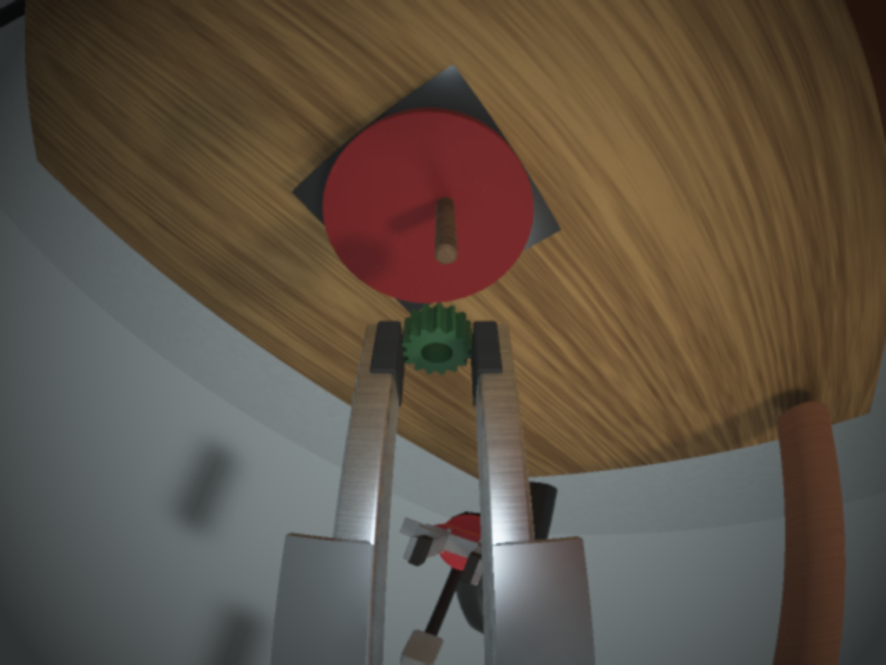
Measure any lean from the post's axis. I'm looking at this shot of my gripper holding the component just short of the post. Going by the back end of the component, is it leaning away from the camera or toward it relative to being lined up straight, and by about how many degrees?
Away from the camera, 6°
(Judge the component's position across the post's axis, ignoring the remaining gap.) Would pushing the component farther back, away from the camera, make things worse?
Yes
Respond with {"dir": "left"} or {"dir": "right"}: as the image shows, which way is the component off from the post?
{"dir": "left"}
